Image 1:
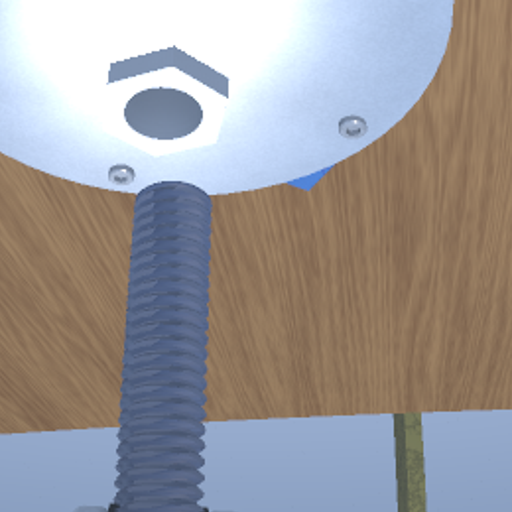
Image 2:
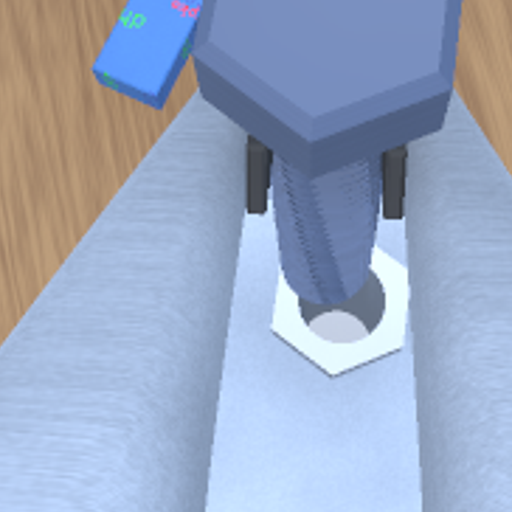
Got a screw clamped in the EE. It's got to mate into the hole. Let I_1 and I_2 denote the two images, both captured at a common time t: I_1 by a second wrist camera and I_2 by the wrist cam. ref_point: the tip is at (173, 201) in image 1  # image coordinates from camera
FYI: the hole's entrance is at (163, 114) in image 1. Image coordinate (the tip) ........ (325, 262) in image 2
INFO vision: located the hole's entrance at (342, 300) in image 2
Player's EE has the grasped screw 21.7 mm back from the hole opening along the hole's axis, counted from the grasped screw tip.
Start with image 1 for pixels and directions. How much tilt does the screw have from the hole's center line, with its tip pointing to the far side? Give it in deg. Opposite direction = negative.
-2.6
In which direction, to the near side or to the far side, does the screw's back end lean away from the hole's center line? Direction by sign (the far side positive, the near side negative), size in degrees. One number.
2.6
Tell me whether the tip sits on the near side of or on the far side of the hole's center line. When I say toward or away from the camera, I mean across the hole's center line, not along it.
Far side
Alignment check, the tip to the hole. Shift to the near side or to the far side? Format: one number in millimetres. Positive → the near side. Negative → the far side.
2.7
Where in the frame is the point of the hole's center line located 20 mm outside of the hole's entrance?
(157, 185)
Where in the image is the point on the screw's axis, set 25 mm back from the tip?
(167, 310)
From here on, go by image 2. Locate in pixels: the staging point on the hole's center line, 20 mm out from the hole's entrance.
(344, 281)
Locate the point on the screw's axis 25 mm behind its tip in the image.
(326, 222)
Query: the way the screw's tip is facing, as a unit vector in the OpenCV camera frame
[-0.08, 0.41, 0.91]
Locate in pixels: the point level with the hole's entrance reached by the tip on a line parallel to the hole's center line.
(324, 285)
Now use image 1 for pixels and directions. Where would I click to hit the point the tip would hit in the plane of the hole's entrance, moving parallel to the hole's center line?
(179, 123)
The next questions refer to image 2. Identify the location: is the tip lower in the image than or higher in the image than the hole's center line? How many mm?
2.8 mm higher
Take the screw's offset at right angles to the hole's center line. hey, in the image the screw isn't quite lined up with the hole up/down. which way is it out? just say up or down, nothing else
up
